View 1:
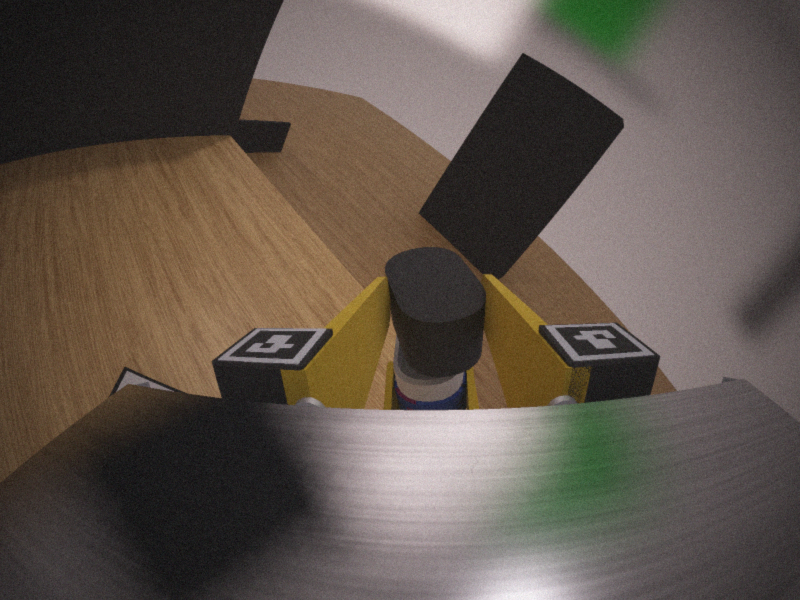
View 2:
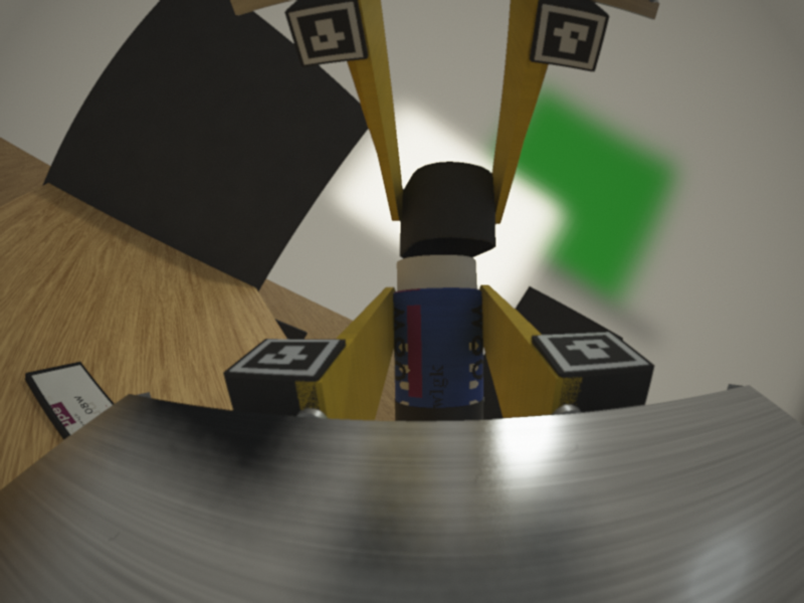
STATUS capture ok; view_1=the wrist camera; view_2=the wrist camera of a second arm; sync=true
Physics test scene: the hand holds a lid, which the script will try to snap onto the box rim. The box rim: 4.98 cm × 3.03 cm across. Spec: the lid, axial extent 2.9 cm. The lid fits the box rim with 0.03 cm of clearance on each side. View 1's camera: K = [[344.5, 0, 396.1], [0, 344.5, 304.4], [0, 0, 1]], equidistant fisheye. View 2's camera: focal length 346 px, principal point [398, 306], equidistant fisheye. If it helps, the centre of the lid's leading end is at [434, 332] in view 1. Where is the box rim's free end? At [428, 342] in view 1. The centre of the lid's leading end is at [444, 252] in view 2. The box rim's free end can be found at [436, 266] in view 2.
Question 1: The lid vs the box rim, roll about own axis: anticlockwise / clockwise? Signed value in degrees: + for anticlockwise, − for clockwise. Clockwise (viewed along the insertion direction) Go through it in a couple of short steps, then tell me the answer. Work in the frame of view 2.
Across its leading end, its midline runs from [405, 249] to [480, 255]
Matched to the box rim, that would run from [404, 252] to [484, 252]
So it's rolled about 18° anticlockwise
Final answer: 18
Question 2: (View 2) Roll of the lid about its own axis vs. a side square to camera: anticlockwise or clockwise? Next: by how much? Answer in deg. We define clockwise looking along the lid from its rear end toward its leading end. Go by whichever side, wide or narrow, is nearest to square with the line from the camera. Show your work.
Across its leading end, its midline runs from [405, 249] to [480, 255]
Square to the camera, that would run from [404, 252] to [484, 252]
So it's rolled about 19° anticlockwise
Final answer: 19° anticlockwise
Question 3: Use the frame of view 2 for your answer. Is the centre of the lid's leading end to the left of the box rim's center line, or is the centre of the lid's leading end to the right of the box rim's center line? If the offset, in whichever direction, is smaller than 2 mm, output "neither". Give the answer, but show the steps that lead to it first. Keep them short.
Leading end at [444, 252], box rim at [436, 266]
Gap along the axis ≈ 6.0 mm
Pushed straight on, it lands at [445, 266]
Its miss has a component of 8.3 px to the right
Scale that way ≈ 2.44 px/mm
Offset = 8.3 / 2.44 = 3.4 mm
Final answer: right
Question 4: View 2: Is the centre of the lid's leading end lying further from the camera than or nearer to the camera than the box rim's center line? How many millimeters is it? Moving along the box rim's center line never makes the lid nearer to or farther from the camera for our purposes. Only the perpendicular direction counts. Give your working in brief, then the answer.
View 2: leading end at [444, 252], box rim at [436, 266]
View 1: leading end at [434, 332], box rim at [428, 342]
Let g be the gap along the axis, d the offset away from view 2's camera, and s the offset to the right in view 2
s ≈ 3.4 mm
In view 2 it looks 6.0 mm out along the axis: 0.99 g - 0.16 d = 6.0
In view 1 it looks 4.0 mm out along the axis: 0.71 g + 0.7 d - 0.07 s = 4.0
Solving: g = 6.0 mm, d = -0.1 mm
Final answer: 0.1 mm nearer
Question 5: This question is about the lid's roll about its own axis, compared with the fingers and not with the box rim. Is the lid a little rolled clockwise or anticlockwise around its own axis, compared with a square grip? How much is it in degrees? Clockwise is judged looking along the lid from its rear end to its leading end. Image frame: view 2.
18° anticlockwise
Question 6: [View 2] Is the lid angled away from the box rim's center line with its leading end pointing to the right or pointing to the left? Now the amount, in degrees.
2° left
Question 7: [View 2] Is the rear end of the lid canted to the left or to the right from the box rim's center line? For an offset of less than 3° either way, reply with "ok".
ok
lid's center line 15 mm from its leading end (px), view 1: [433, 305]
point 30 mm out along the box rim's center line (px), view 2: [434, 197]
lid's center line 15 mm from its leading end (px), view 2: [444, 217]
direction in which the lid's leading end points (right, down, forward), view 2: [-0.02, 1.00, -0.05]
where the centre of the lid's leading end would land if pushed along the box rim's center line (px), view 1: [435, 342]
